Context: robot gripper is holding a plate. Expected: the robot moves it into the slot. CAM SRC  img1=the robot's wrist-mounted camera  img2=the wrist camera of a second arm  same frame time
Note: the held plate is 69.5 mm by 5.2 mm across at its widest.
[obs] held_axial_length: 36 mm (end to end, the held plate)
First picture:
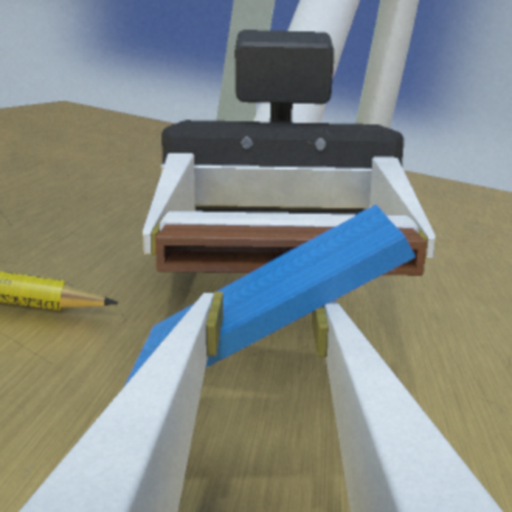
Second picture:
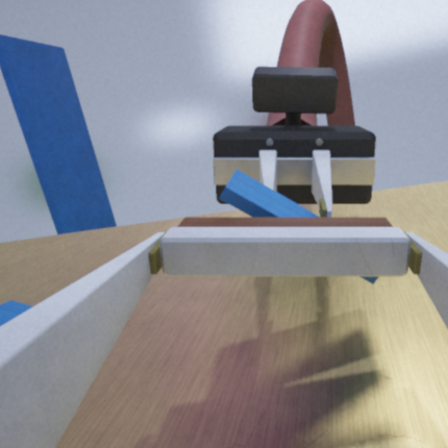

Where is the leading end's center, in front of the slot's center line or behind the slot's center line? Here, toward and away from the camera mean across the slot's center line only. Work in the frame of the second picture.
Behind

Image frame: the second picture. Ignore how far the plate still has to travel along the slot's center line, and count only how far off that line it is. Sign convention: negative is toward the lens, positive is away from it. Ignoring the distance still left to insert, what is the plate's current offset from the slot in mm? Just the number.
4.7

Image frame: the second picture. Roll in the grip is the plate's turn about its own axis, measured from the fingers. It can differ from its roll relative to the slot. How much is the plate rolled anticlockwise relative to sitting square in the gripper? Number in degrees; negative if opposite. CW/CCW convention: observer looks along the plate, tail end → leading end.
31

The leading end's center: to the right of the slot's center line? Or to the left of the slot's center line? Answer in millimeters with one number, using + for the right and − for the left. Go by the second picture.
6.4

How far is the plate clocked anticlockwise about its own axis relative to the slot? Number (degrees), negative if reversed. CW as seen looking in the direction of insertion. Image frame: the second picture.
31

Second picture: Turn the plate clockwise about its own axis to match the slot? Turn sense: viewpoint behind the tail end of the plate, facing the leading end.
Yes

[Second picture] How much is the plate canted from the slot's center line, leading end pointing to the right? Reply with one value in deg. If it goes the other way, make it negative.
0

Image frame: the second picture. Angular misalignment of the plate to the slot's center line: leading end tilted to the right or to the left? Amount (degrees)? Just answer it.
0 degrees
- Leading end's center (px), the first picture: (266, 274)
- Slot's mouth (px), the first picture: (291, 256)
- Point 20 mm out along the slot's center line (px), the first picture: (293, 278)
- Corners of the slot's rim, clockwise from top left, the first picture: (163, 244), (418, 249), (416, 268), (164, 264)
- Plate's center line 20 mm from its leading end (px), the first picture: (266, 298)
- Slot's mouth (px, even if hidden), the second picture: (285, 229)
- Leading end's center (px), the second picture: (302, 237)
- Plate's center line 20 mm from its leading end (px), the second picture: (300, 222)
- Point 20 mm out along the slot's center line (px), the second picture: (285, 214)
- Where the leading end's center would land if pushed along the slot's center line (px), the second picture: (303, 240)
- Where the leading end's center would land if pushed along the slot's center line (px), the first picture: (266, 271)

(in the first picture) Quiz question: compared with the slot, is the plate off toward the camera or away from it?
Away from it
